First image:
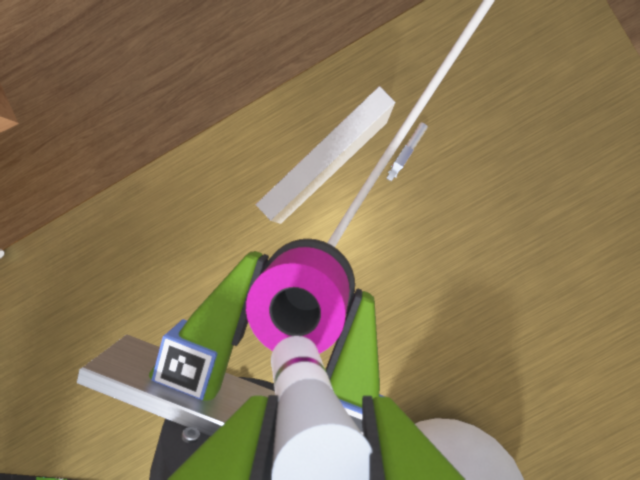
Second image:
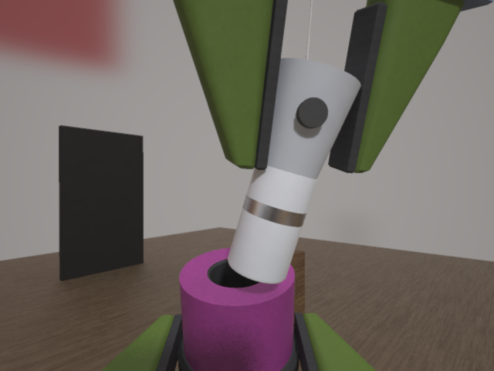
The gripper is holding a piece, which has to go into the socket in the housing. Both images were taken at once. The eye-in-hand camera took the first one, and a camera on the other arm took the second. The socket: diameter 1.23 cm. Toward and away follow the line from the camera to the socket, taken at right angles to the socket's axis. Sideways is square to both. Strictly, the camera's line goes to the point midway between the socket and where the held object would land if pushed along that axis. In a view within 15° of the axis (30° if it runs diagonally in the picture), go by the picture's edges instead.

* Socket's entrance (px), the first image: (294, 312)
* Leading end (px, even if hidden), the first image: (294, 357)
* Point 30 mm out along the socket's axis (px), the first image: (263, 375)
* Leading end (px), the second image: (256, 269)
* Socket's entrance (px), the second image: (237, 271)
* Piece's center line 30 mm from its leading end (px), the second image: (302, 115)
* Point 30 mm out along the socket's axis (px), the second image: (234, 135)
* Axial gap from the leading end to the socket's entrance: 5.3 mm
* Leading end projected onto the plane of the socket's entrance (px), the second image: (256, 293)
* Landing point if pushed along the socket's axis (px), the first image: (298, 347)
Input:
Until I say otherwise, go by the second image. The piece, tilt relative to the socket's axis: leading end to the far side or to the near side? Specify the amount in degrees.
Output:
Near side, 7 deg
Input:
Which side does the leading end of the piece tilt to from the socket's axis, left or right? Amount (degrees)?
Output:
Left, 17 deg
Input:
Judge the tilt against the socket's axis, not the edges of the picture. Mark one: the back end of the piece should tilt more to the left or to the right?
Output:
left
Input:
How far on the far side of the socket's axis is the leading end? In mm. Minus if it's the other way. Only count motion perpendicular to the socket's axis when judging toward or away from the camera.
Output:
-8.8
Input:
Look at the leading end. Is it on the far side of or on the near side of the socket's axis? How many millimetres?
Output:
Near side, 8.8 mm
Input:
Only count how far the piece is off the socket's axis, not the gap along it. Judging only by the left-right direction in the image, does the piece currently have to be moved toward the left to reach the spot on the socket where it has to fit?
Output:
Yes
